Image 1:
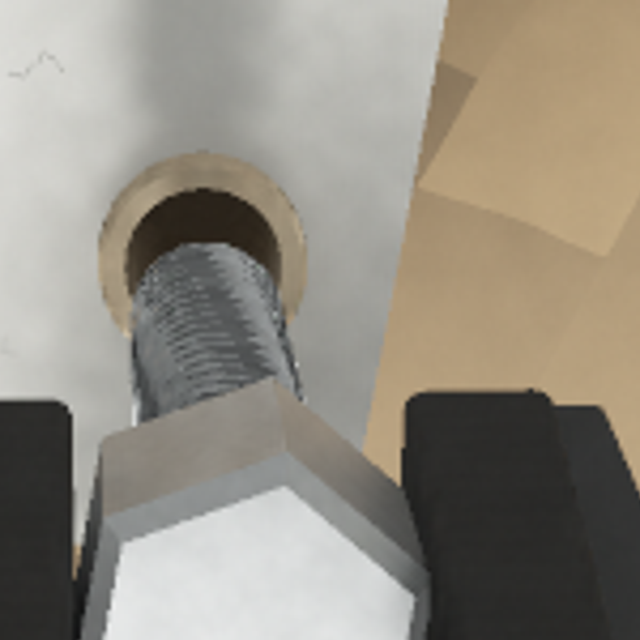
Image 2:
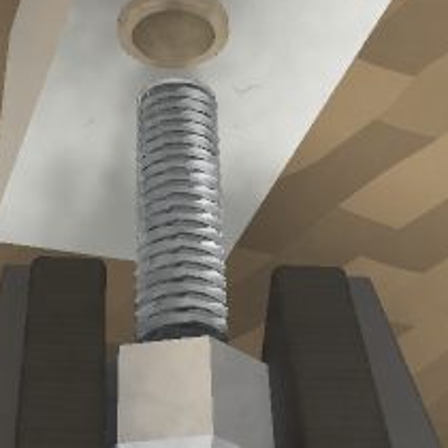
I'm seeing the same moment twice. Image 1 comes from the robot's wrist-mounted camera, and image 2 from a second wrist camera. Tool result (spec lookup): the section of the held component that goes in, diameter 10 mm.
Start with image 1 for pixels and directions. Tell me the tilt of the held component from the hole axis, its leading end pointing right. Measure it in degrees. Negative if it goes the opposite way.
0
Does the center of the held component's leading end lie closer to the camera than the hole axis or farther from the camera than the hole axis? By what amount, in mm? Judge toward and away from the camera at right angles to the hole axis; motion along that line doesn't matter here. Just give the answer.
Closer, 0.2 mm
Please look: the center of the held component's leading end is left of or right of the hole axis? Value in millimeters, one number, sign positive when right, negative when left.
-0.2
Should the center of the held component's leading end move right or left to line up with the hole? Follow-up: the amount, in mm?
Right, 0.2 mm
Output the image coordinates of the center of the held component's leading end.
(205, 315)
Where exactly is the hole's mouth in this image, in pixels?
(203, 267)
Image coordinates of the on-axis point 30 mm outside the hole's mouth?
(225, 450)
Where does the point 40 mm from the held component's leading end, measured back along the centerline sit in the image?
(248, 621)
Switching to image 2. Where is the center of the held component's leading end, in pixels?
(176, 98)
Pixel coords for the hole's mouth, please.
(173, 36)
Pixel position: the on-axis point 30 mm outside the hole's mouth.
(179, 255)
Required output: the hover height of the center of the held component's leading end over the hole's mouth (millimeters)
9.5 mm
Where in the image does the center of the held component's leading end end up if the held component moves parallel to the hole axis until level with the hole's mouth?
(175, 37)
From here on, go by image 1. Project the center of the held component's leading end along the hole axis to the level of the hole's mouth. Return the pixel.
(199, 265)
